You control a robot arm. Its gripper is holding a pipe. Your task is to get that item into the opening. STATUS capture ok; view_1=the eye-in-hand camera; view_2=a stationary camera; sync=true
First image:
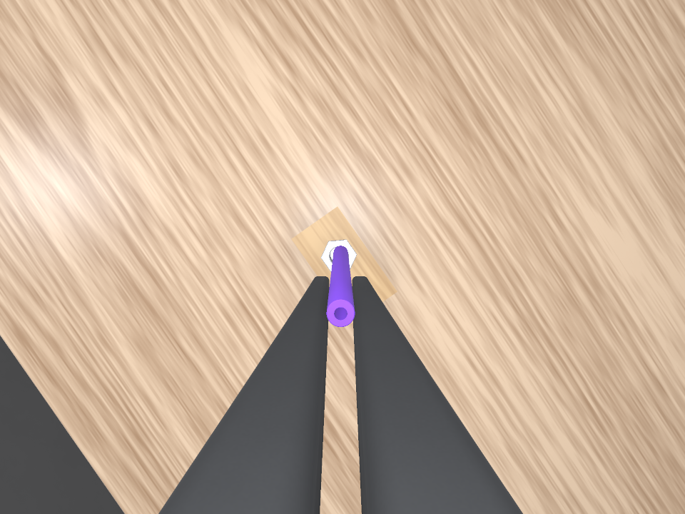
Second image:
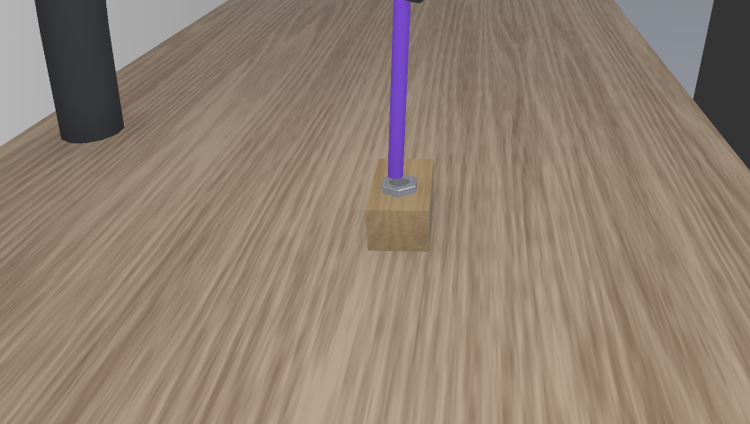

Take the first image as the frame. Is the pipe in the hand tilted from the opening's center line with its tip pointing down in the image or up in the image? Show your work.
Tip at (340, 252)
50 mm back along its center line: (340, 267)
If it were straight, that would be at (341, 257)
The difference has a component of 10.2 px down in the image
At about 1.99 px/mm, that's 10.2 / 1.99 = 5.1 mm
Its rear end leans asin(5.1 / 50) = 6° that way, so its tip points up in the image
So: up
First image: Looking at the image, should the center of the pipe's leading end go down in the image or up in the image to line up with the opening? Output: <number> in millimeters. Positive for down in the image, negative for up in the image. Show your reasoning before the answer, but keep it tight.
Tip at (340, 252), opening at (338, 256)
Gap along the axis ≈ 4.1 mm
Pushed straight in, it lands at (340, 252)
Its miss has a component of 3.5 px up in the image
Scale that way ≈ 1.61 px/mm
Offset = 3.5 / 1.61 = 2.2 mm
So: 2.2
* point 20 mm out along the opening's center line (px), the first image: (338, 257)
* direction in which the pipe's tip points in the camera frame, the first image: [0.00, -0.14, 0.99]
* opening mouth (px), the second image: (399, 181)
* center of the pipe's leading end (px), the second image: (395, 175)
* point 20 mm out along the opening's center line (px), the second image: (398, 150)
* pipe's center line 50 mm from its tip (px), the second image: (398, 92)
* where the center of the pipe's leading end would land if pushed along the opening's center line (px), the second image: (395, 182)
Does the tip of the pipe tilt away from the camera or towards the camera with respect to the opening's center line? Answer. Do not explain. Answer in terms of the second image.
towards
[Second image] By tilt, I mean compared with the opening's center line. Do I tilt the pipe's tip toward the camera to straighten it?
No.
